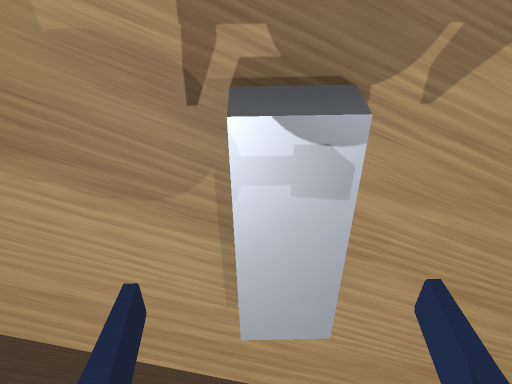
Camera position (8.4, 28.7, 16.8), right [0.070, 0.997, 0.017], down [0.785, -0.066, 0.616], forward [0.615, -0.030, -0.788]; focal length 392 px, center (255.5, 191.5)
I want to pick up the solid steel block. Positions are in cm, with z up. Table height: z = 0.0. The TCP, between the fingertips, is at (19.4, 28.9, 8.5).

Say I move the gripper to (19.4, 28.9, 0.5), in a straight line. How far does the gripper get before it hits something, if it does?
All the way

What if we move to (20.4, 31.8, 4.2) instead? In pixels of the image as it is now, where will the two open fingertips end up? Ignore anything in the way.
(235, 225) and (449, 222)

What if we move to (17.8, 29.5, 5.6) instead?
(163, 203) and (415, 200)
